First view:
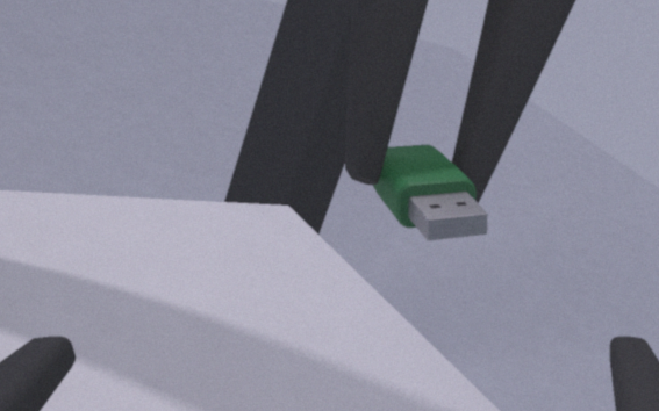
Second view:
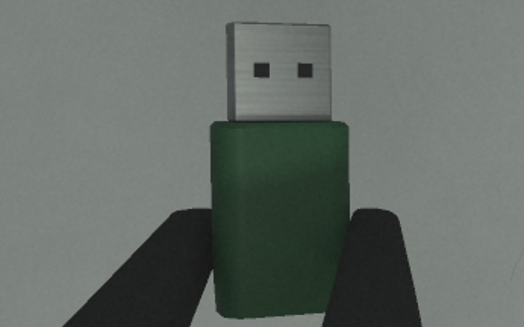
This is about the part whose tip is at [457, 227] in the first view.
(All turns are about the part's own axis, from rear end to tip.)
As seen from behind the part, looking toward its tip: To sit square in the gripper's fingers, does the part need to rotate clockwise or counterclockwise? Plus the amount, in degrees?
counterclockwise, 26 degrees
